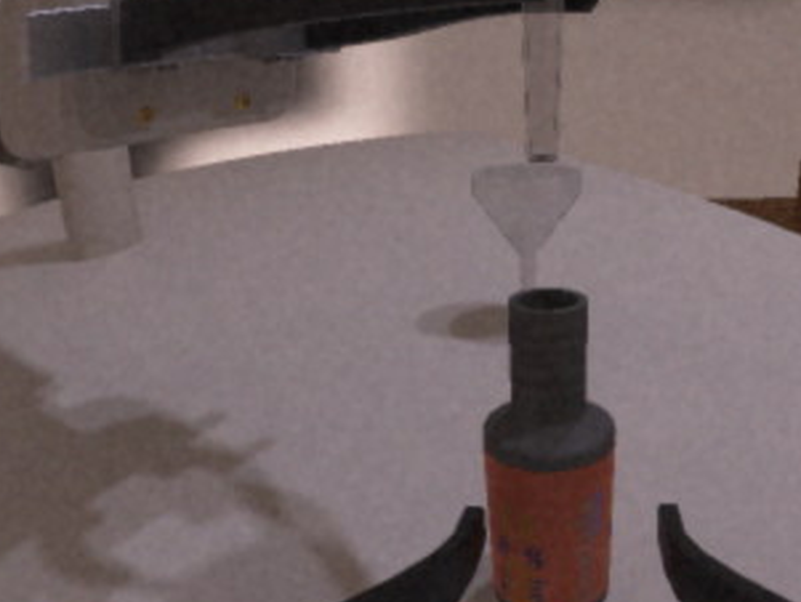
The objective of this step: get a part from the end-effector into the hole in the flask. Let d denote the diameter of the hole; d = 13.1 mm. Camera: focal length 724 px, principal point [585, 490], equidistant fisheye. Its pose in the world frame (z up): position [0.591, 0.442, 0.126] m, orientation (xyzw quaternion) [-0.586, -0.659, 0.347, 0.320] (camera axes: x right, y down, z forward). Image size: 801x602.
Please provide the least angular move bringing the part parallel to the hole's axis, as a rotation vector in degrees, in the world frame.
[0, 0, 0]
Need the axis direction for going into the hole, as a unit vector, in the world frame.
[0.00, 0.00, -1.00]
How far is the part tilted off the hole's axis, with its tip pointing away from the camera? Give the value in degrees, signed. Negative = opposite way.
0
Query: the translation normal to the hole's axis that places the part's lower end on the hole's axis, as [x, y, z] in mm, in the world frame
[-1.6, 0.7, 0.0]
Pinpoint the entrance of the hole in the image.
[547, 299]
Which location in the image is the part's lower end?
[542, 160]
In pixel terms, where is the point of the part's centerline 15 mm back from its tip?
[542, 84]
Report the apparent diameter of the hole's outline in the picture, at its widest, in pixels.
63
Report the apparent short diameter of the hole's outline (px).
20
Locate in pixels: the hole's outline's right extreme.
[579, 299]
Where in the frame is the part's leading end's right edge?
[558, 160]
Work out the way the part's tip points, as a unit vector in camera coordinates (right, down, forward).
[-0.02, 0.83, 0.56]
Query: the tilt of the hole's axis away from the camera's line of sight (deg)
71
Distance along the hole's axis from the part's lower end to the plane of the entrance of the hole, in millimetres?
29.4 mm
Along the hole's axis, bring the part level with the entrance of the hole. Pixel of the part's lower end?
[543, 301]
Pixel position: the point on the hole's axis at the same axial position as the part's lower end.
[547, 159]
